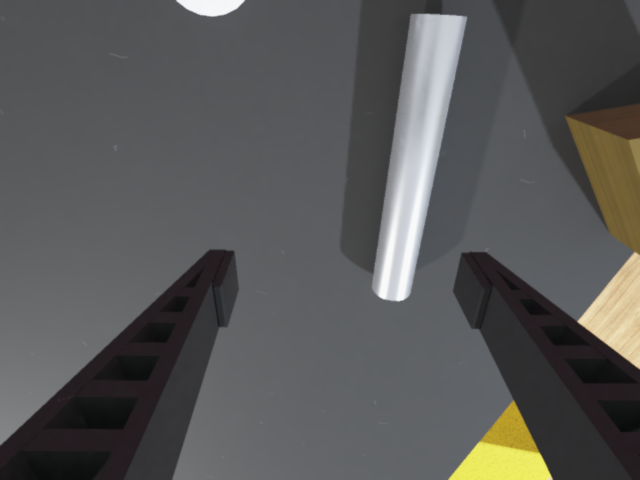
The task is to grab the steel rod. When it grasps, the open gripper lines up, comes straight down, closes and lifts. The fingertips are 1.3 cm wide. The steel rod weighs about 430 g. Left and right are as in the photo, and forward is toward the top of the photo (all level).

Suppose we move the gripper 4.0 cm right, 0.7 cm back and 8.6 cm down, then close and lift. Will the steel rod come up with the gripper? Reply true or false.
false

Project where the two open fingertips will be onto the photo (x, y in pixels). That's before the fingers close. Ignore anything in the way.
(353, 182) and (481, 183)
